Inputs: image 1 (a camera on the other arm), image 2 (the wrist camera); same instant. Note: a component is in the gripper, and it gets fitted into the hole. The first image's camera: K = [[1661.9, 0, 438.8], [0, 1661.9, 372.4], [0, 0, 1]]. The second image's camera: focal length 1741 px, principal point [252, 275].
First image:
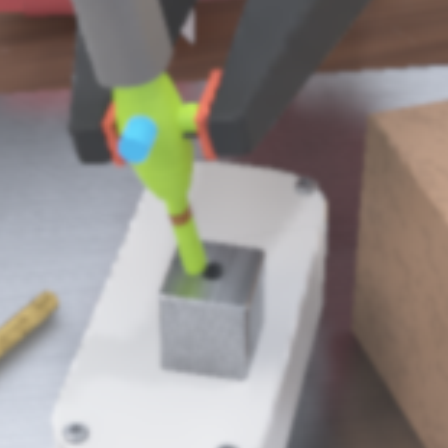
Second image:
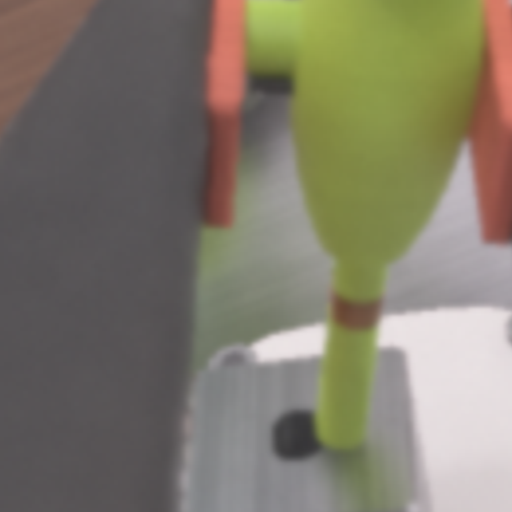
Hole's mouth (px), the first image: [213, 271]
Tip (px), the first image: [196, 266]
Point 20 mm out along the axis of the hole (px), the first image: [213, 176]
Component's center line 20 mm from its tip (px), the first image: [166, 169]
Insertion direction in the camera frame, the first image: [-0.09, 0.74, 0.67]
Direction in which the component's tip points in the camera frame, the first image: [0.15, 0.75, 0.64]
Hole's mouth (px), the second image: [297, 434]
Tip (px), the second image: [340, 425]
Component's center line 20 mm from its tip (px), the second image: [370, 179]
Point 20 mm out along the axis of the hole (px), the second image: [243, 194]
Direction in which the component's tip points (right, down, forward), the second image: [-0.06, 0.79, 0.61]
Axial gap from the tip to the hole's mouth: 0.5 mm
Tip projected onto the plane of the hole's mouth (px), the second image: [341, 431]
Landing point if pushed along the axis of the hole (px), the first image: [196, 268]

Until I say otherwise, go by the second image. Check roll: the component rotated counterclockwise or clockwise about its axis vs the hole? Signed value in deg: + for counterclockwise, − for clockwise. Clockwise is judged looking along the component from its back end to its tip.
0.0

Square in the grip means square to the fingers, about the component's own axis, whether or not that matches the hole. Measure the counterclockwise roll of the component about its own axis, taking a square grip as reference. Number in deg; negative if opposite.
0.0

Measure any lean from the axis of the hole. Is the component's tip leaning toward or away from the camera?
It's leaning away from the camera.

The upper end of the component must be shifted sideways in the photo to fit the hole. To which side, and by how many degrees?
Left, 13.6°

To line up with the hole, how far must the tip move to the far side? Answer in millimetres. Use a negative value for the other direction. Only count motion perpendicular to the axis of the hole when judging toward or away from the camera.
0.5

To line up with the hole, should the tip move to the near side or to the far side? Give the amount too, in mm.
0.5 mm to the far side

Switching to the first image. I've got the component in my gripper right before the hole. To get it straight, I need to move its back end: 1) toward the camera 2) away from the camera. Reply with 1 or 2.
1

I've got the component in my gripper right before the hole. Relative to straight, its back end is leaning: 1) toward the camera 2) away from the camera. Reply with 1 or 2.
2

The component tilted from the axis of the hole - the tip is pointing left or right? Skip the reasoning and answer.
Right

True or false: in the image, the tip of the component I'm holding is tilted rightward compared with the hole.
True
